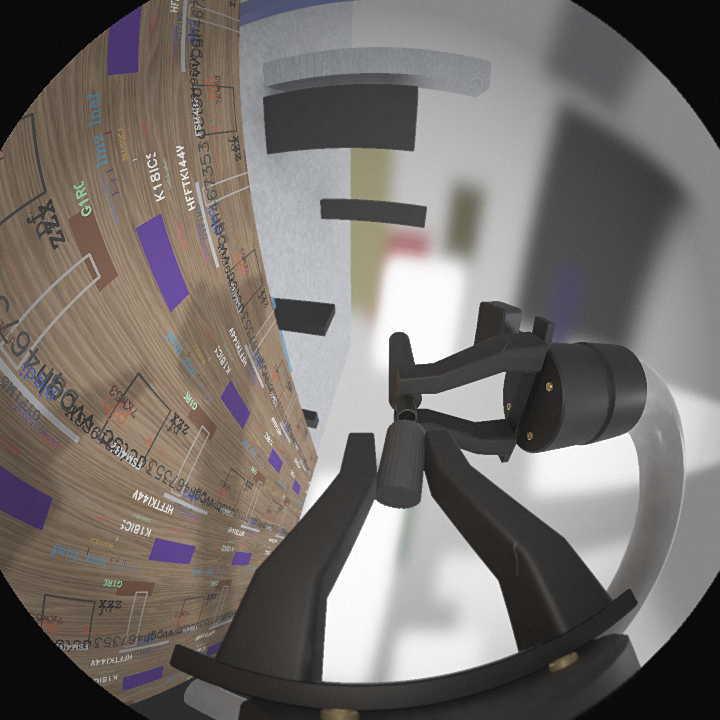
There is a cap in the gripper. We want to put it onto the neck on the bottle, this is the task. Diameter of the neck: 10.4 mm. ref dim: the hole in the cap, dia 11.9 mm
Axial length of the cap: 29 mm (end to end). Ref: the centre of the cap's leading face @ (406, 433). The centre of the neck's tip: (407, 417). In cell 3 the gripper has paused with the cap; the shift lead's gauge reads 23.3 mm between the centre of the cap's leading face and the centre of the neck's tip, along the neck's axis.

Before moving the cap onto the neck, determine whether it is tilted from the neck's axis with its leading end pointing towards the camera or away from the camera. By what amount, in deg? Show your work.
If it were straight, the cap would be seen about 42° from end-on
It's seen about 48° from end-on
Its tail end leans 48 - 42 = 6° away from the camera, so its leading end points towards the camera
So: 6° towards
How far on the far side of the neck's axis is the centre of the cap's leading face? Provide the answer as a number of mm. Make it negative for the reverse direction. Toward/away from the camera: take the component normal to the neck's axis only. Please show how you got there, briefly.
Leading end at (406, 433), neck at (407, 417)
Gap along the axis ≈ 23.3 mm
Pushed straight on, it lands at (403, 400)
Its miss has a component of 17.6 px towards the camera
Scale that way ≈ 1.68 px/mm
Offset = 17.6 / 1.68 = 10.5 mm
So: -10.5
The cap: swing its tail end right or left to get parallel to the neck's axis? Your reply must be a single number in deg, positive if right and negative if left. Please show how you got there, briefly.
Leading end at (406, 433)
20 mm back along its center line: (400, 476)
If it were straight, that would be at (408, 472)
The difference has a component of 8.9 px left
At about 2.98 px/mm, that's 8.9 / 2.98 = 3.0 mm
Its tail end leans asin(3.0 / 20) = 9° that way, so its leading end points right
So: 9
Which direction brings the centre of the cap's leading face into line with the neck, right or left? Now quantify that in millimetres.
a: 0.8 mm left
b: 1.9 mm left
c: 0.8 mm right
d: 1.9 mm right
c
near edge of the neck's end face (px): (406, 409)
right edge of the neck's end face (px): (417, 416)
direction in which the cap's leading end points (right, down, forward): [0.23, -0.52, 0.82]
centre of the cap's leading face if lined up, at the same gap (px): (409, 451)
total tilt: 10°
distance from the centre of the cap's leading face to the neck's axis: 10.5 mm
